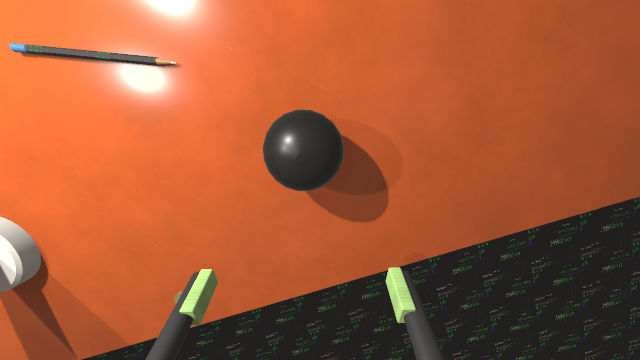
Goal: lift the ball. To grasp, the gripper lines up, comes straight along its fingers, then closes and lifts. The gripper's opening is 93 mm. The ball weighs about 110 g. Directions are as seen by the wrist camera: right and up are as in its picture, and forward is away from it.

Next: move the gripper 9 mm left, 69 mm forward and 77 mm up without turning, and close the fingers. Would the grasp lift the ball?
Yes.

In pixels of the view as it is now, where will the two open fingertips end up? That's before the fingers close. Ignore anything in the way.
(243, 150) and (352, 150)
